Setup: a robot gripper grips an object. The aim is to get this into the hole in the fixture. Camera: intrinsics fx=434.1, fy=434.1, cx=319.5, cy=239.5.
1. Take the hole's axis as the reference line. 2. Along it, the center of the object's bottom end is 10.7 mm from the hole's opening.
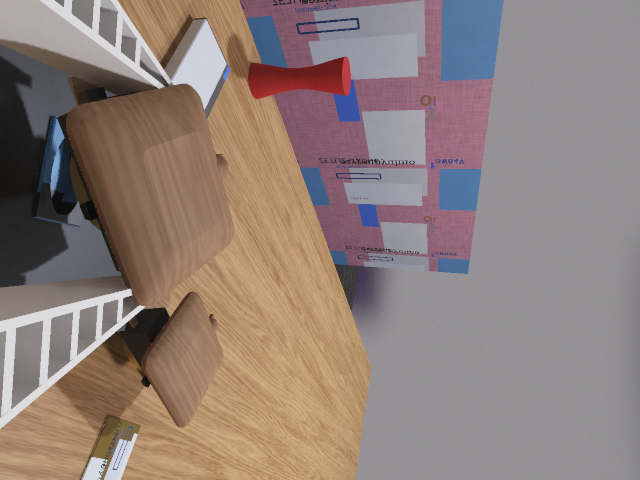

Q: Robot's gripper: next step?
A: Swing the object's tail end 3 deg down in the image and 7 deg farther from the camera, pivoting on its leading end. Twist it 35 deg clockwise, as seen from its tail end. Move the object 6.1 mm up in the image and 1.0 mm farther from the camera. Then push it straight in.
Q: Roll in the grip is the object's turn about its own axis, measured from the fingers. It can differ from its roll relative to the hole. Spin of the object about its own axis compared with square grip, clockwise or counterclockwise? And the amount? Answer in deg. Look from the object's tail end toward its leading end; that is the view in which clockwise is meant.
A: counterclockwise, 26 deg
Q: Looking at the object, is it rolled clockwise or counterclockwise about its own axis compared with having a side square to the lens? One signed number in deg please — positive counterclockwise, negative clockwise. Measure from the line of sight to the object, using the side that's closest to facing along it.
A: +18
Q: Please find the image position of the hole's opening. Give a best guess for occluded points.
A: x=69, y=173
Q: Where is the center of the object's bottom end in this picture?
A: x=92, y=192
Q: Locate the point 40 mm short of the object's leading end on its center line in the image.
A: x=184, y=189
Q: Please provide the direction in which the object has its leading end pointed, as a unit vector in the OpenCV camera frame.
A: [-0.91, -0.03, 0.41]
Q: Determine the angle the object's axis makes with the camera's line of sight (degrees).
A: 38 deg
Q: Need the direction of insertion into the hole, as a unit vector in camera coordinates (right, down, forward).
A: [-0.96, -0.06, 0.29]
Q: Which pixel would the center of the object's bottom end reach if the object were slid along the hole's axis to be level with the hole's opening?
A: x=67, y=191
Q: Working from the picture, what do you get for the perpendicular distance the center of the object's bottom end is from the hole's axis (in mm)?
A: 6.2 mm
